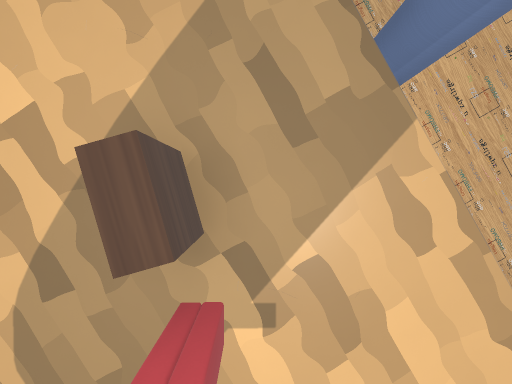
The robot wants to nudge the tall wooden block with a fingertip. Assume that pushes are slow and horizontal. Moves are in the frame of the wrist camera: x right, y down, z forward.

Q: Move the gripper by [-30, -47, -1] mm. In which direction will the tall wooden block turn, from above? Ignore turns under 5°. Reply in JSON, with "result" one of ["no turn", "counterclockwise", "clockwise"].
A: {"result": "clockwise"}

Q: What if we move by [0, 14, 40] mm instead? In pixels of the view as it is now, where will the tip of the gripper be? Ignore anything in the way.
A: [215, 313]

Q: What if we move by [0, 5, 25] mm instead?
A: [211, 311]

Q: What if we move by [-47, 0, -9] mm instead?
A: [91, 333]

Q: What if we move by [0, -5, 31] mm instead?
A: [212, 289]

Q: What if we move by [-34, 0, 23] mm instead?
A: [149, 303]
